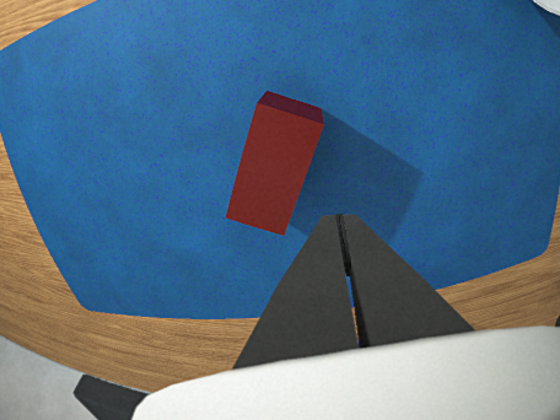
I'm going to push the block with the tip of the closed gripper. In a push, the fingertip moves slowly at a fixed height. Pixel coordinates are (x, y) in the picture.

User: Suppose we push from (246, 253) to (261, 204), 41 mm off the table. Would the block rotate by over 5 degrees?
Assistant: No
